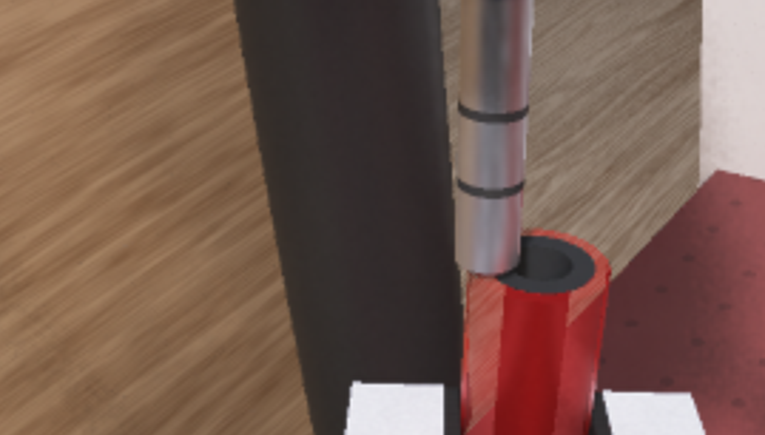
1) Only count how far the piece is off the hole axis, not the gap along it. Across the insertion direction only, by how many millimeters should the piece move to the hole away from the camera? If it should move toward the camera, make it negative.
+2 mm
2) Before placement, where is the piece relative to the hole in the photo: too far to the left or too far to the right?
It's too far to the left.
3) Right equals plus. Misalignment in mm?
-5 mm
